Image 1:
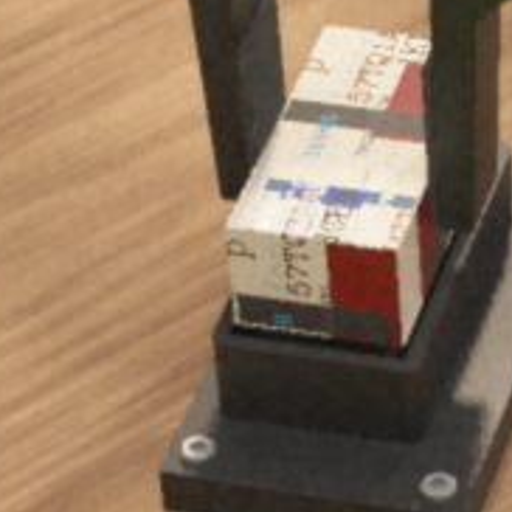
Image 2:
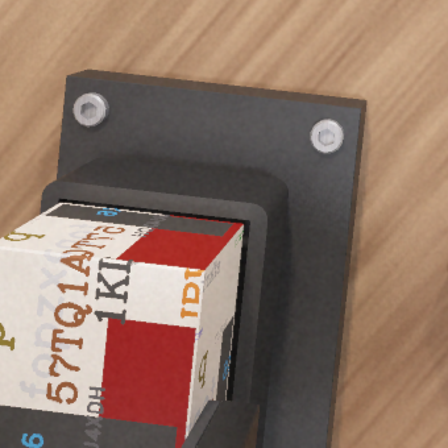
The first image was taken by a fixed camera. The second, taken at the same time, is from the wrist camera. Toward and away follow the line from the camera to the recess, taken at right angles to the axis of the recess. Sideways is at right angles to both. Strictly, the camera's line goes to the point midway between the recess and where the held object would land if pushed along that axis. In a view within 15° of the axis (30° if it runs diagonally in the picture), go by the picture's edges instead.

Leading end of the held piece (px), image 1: (366, 231)
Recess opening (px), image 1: (365, 239)
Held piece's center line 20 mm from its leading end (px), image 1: (359, 139)
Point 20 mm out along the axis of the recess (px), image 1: (358, 146)
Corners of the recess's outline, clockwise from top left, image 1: (327, 126), (496, 148), (405, 360), (227, 334)
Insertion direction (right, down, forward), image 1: [0.08, 0.67, 0.74]
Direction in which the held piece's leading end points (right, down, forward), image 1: [0.08, 0.67, 0.74]
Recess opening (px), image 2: (136, 389)
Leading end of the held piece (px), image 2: (135, 388)
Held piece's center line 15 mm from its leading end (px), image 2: (95, 440)
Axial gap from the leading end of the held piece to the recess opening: 1.1 mm
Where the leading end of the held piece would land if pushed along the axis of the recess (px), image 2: (137, 385)
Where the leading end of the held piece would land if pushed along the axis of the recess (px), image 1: (367, 236)
